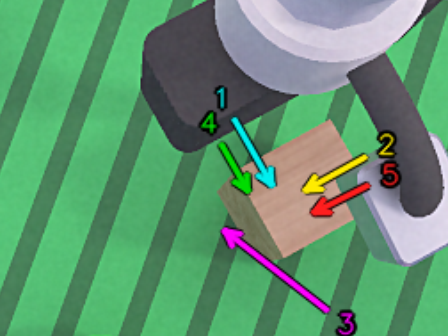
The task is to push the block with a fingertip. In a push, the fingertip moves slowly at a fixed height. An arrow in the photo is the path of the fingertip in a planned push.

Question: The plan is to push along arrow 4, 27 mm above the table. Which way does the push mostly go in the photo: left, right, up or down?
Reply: down

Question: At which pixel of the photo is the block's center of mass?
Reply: (291, 197)

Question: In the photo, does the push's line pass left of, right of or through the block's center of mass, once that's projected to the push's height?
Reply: Left of it

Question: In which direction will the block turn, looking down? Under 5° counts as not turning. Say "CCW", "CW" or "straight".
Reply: CCW
